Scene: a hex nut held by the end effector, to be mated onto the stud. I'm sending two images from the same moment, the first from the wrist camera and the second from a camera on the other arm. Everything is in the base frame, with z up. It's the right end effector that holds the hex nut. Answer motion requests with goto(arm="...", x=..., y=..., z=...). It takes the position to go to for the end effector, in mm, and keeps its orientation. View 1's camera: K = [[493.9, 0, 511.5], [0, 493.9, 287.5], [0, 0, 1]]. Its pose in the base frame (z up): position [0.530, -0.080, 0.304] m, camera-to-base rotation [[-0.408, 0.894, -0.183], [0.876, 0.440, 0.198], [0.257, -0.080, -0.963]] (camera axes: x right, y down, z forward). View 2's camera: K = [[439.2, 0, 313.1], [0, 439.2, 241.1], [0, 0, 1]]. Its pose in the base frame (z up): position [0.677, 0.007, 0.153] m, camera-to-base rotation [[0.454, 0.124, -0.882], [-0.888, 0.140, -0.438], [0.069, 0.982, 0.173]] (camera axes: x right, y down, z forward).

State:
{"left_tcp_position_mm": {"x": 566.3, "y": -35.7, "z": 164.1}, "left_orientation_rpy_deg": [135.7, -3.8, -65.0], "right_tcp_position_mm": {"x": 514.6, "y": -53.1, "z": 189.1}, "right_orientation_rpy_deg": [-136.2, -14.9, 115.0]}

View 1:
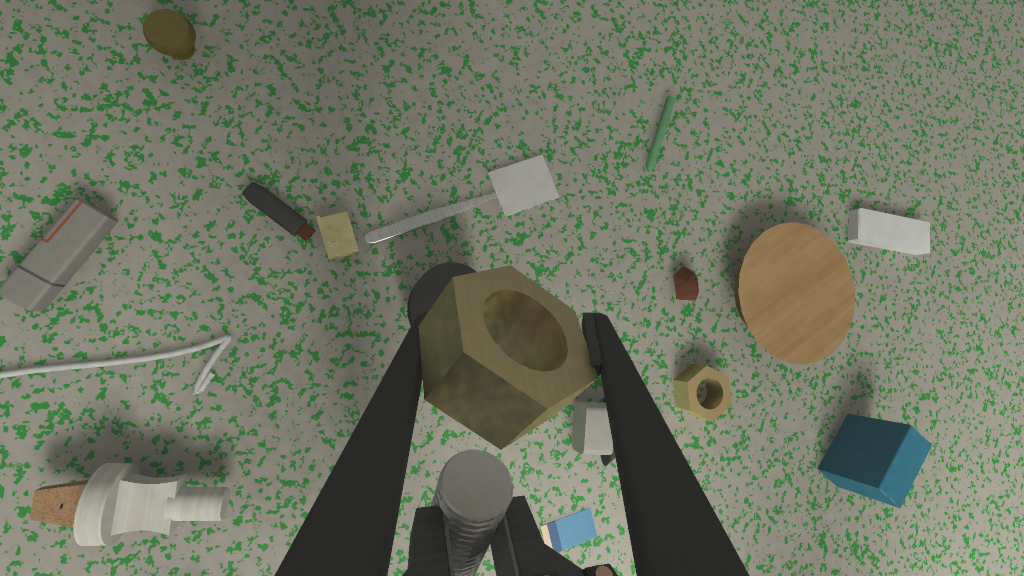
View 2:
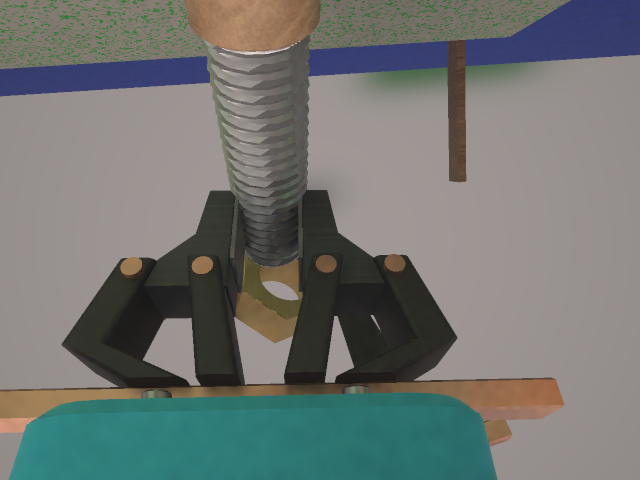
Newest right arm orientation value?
[-136.2, -14.9, 115.0]

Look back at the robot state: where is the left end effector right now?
{"x": 566.3, "y": -35.7, "z": 164.1}

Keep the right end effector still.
goto(arm="right", x=514.6, y=-53.1, z=189.1)
